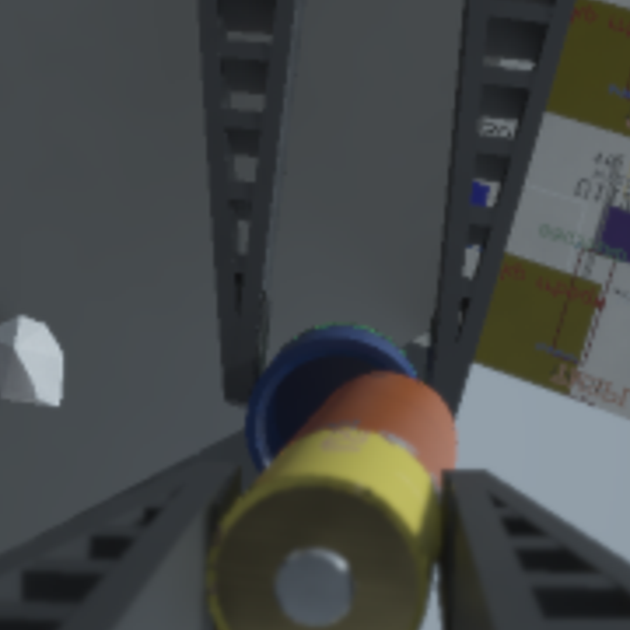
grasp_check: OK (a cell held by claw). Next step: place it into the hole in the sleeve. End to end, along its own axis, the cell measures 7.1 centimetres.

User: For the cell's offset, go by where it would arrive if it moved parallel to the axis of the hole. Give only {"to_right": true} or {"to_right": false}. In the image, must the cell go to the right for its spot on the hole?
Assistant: {"to_right": false}

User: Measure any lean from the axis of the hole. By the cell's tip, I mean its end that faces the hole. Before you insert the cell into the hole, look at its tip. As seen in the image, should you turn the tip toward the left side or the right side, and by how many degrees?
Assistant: The left side, 5 degrees

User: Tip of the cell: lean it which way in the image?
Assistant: Left

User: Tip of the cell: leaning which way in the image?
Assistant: Right
